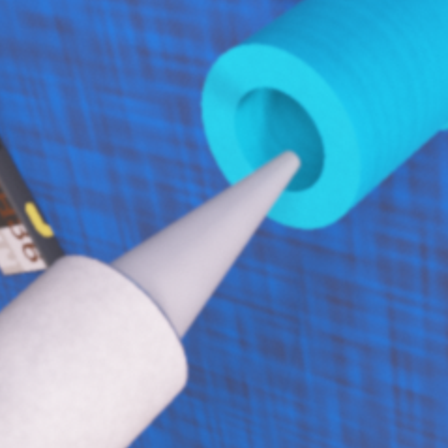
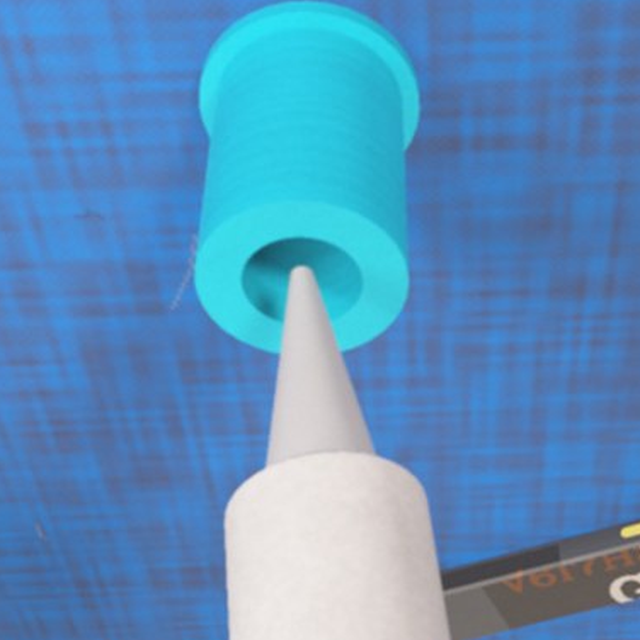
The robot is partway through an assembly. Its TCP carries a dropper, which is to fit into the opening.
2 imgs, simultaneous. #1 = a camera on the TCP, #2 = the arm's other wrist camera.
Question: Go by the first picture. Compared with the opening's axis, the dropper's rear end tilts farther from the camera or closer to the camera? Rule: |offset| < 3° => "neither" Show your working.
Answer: If it were straight, the dropper would be seen about 46° from end-on
It's seen about 51° from end-on
Its rear end leans 51 - 46 = 5° farther from the camera, so its tip points closer to the camera
Answer: farther
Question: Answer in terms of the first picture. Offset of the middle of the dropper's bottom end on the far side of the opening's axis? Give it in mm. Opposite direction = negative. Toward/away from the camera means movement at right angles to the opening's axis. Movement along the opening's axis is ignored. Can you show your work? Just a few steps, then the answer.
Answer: The first picture: tip at (291, 160), opening at (278, 140)
The second picture: tip at (301, 274), opening at (302, 282)
Let g be the gap along the axis, d the offset away from the first picture's camera, and s the offset downward in the first picture
s ≈ 2.6 mm
In the first picture it looks 0.1 mm out along the axis: 0.72 g + 0.69 d - 0.01 s = 0.1
In the second picture it looks -0.1 mm across the axis (right is positive): 0.72 d + 0.7 s = -0.1
Solving: g = 2.7 mm, d = -2.7 mm
Answer: -2.7
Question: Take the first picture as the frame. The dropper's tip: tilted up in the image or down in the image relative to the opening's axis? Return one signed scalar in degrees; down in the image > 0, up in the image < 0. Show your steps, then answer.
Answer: Tip at (291, 160)
30 mm back along its center line: (124, 321)
If it were straight, that would be at (119, 298)
The difference has a component of 21.8 px down in the image
At about 10.09 px/mm, that's 21.8 / 10.09 = 2.2 mm
Its rear end leans asin(2.2 / 30) = 4° that way, so its tip points up in the image
Answer: -4
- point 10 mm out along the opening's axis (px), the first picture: (227, 181)
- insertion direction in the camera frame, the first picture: [0.58, -0.61, 0.53]
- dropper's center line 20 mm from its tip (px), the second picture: (317, 420)
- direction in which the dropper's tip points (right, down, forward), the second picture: [-0.15, -0.74, 0.65]
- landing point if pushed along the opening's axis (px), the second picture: (302, 257)
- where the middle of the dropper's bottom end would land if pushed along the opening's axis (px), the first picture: (304, 149)
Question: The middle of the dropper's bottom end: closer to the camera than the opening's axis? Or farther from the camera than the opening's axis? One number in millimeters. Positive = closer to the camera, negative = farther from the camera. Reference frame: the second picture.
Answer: 3.7
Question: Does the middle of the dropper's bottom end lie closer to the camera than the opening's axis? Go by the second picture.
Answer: yes
